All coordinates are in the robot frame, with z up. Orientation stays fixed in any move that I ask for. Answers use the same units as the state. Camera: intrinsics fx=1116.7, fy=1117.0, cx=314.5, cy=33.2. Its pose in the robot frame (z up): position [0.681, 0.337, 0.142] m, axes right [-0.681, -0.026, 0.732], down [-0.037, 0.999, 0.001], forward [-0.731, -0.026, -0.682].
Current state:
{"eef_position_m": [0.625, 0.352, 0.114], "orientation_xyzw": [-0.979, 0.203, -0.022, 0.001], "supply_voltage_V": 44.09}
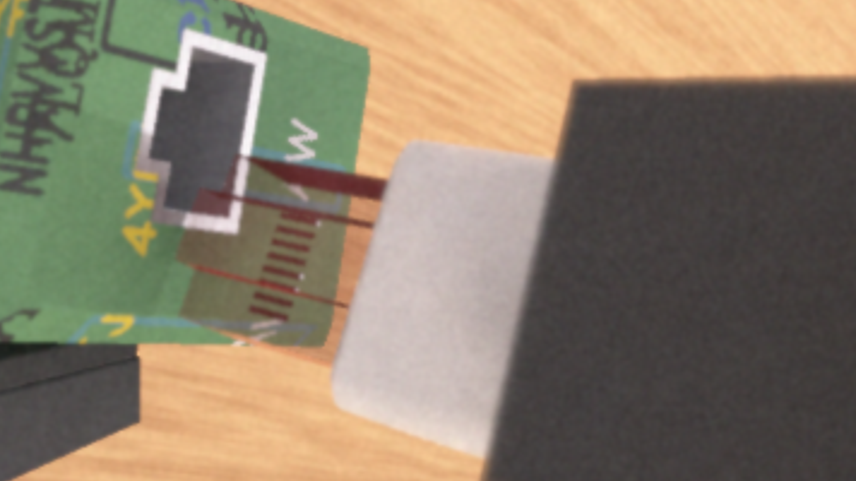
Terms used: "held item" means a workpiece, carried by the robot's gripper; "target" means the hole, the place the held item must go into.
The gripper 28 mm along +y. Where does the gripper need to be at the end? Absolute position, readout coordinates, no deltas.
[0.625, 0.380, 0.114]
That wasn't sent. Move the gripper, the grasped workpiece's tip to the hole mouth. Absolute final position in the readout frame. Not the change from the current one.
[0.624, 0.344, 0.110]
